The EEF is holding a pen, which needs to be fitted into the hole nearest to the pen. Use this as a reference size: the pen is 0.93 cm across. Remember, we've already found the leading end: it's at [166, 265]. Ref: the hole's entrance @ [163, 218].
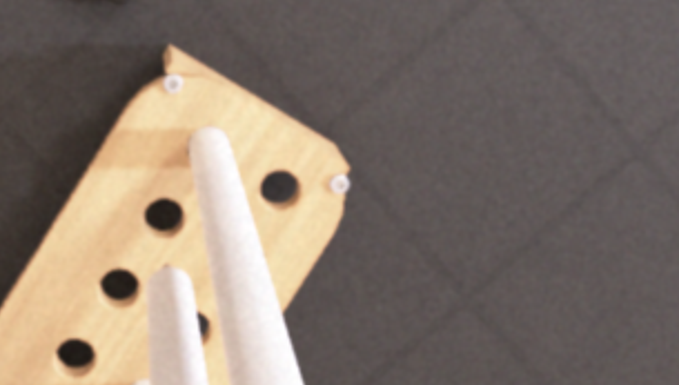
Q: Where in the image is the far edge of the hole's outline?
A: [165, 238]

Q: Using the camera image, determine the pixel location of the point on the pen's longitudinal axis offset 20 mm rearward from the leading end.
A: [170, 308]

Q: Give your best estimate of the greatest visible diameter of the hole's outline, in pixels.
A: 42

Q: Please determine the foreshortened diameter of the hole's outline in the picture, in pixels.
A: 40

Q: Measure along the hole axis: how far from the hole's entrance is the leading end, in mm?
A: 15.5 mm

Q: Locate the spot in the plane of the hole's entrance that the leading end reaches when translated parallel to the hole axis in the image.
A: [163, 233]

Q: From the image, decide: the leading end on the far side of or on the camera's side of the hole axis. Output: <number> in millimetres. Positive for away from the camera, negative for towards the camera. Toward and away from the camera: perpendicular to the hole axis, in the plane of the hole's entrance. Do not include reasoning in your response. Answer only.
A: 3.6

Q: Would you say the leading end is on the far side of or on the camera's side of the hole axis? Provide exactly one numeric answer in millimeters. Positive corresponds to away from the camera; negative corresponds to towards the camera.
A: 3.6

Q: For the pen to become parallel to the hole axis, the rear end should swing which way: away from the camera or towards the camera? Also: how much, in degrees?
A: 4° away

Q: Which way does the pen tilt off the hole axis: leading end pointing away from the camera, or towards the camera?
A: Away
